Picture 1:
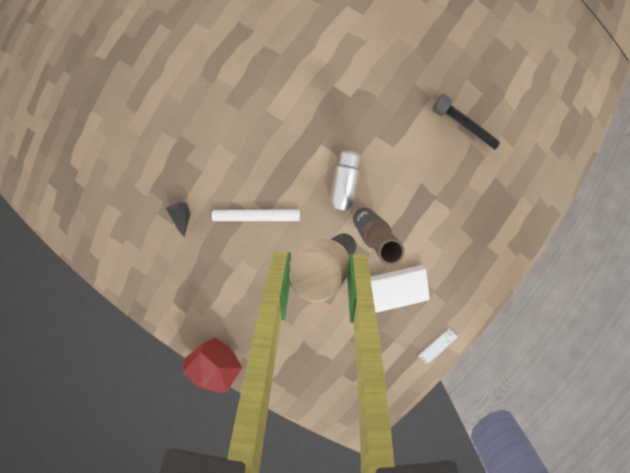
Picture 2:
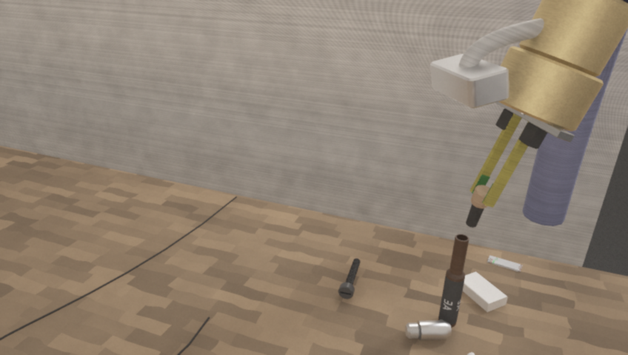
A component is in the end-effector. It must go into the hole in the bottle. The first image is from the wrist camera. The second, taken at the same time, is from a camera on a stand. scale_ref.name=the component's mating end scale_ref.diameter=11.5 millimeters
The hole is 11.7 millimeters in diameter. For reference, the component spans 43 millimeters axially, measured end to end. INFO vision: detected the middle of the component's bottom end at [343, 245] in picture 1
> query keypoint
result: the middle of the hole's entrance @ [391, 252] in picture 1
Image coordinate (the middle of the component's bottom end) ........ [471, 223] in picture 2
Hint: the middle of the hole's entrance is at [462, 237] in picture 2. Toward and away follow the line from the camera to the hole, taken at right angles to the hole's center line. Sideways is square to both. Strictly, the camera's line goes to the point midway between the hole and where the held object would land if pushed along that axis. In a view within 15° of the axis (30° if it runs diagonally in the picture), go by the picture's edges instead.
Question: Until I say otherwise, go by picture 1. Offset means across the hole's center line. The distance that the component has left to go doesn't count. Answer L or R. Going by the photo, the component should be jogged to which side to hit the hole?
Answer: R
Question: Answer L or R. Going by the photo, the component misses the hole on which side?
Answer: L
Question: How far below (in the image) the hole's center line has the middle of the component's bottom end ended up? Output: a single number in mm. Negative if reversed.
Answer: -11.5
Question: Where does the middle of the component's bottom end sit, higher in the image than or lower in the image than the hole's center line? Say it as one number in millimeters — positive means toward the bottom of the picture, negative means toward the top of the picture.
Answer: -11.5
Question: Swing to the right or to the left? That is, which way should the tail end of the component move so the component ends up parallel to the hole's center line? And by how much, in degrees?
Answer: Right, 15°
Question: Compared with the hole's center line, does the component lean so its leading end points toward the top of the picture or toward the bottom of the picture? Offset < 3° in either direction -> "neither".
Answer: neither
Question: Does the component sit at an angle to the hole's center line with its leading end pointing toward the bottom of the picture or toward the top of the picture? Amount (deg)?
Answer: Down, 1°
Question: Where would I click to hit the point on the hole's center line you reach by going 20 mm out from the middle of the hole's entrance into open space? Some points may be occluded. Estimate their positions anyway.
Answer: [400, 262]
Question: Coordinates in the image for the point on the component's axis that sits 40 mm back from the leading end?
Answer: [316, 273]
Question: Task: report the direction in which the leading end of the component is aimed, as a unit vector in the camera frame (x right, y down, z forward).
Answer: [0.30, -0.17, 0.94]
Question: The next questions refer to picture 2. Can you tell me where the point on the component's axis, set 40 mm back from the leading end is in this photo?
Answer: [483, 193]
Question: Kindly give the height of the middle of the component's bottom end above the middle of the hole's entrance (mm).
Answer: 35.4 mm
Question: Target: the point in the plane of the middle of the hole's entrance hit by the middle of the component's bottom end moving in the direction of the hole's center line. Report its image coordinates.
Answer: [465, 254]
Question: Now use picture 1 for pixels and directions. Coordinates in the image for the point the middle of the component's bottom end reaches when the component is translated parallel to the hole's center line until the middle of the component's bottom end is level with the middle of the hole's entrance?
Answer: [339, 229]
